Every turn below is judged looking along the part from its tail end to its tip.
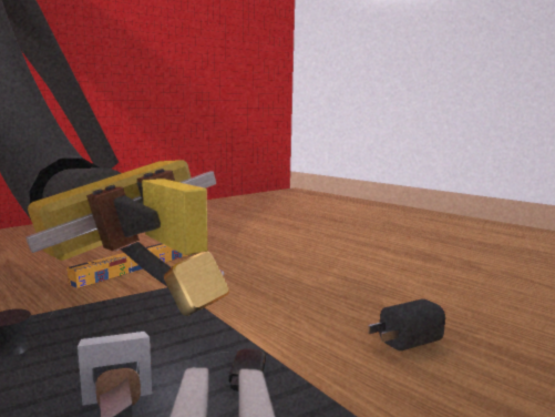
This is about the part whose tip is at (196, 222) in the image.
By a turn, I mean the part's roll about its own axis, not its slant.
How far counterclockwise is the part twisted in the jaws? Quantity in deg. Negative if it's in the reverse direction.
12.4

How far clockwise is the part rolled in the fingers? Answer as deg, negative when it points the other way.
-12.4
